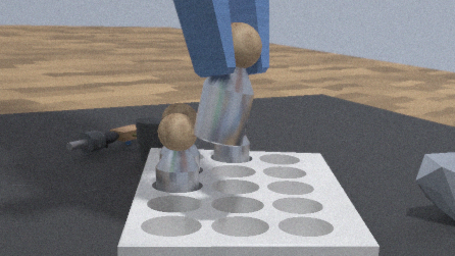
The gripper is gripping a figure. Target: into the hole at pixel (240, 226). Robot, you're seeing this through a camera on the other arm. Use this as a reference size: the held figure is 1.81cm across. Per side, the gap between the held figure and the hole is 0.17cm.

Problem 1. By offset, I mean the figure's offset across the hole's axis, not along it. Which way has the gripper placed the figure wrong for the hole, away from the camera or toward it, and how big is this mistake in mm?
Away from the camera, 6.0 mm.
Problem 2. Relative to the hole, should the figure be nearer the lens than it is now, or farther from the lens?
Nearer
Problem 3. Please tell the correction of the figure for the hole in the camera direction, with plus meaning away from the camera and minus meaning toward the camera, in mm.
-6.0 mm
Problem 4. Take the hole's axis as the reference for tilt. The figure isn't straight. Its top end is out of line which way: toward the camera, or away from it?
away
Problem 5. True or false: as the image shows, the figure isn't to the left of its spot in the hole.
False
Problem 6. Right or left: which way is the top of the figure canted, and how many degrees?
Right, 11 degrees
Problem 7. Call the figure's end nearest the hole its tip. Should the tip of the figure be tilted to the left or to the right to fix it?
The tip should be tilted to the right.
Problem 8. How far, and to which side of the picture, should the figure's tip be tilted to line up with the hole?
11° to the right
